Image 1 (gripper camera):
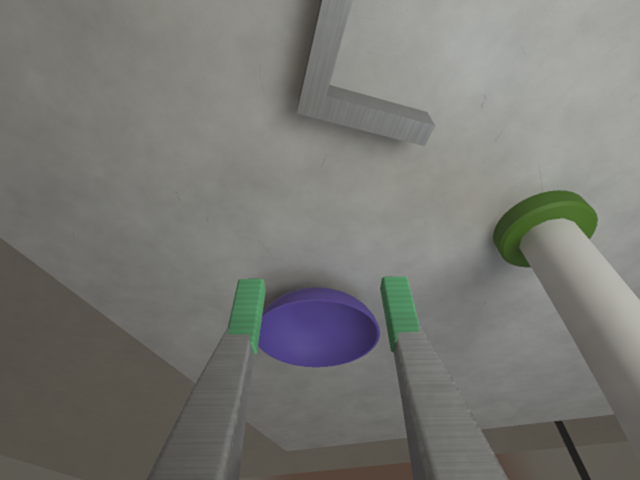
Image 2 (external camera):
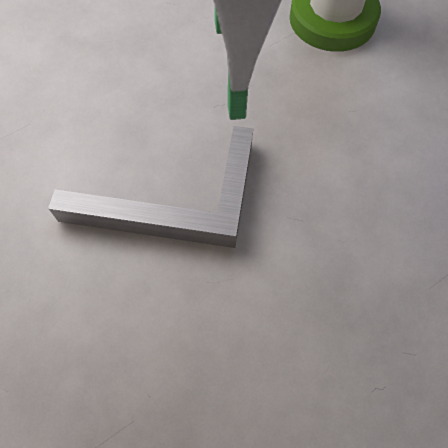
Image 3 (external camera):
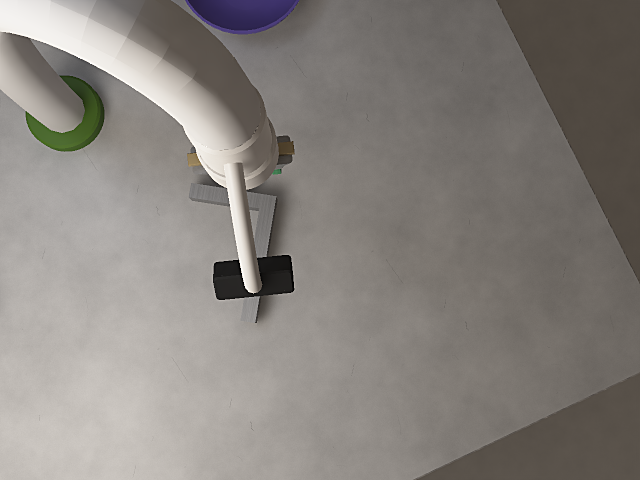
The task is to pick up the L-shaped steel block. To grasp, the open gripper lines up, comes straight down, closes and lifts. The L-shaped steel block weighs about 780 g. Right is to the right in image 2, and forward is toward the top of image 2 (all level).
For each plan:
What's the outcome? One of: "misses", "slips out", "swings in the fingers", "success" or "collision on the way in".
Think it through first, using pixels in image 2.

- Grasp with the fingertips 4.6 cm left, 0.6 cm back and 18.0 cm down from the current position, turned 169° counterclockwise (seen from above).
Open fingertips: (166, 257) and (173, 209)
Their height above the table: 0.8 cm
Way in: clear.
The fingers overlap it by 1.7 cm from their tips.
Width at the pads: 1.7 cm
Once gripped, the pads press on it head-on.
Weight: about 780 g
Center of mass: (179, 203), 1.9 cm horizontally from the middle of where it's gripped
The pads can hold that.
Answer: success
